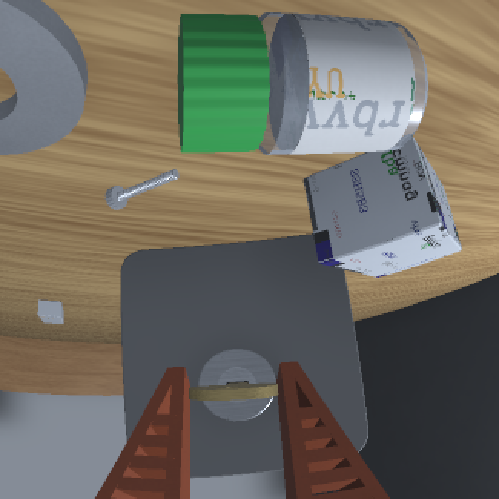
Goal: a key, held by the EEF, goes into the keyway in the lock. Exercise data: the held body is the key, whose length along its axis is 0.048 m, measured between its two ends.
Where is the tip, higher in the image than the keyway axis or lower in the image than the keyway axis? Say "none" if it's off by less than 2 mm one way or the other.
none
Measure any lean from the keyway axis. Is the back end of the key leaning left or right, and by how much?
Left, 2°
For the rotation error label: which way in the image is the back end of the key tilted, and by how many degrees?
Left, 2°
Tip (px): [236, 385]
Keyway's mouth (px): [237, 384]
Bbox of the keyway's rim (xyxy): [225, 380, 248, 389]
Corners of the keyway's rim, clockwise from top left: [225, 382], [248, 380], [248, 387], [226, 389]
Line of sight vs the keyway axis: 3°
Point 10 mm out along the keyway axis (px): [237, 386]
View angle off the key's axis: 3°
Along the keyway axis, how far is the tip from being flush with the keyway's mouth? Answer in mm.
Can't tell exactly from nearly end-on: about 0 to 11 mm. A side view would settle it.
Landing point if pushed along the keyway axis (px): [236, 385]
